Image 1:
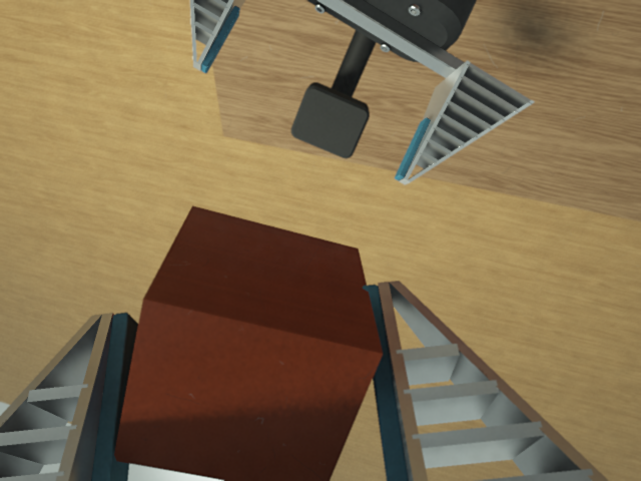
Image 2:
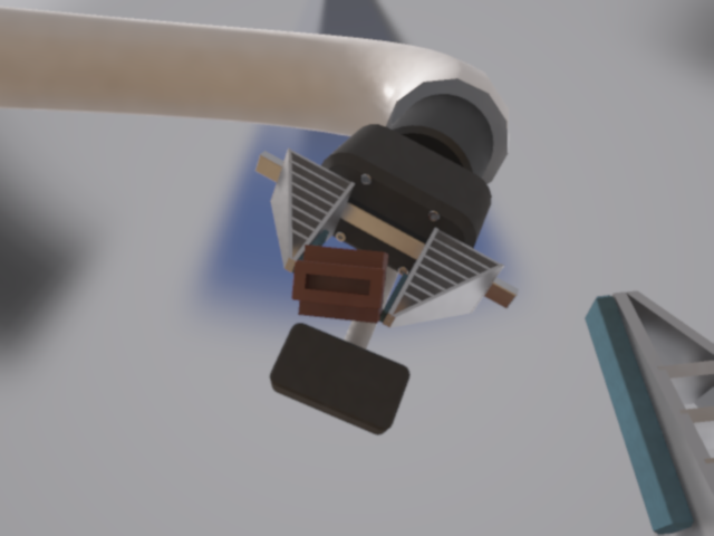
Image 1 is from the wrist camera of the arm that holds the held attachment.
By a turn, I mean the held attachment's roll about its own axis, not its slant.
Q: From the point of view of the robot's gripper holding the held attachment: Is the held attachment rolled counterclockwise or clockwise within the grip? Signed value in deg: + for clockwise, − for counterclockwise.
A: 23
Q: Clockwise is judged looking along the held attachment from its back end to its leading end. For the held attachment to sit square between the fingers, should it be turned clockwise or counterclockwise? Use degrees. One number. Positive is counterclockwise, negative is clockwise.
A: 23
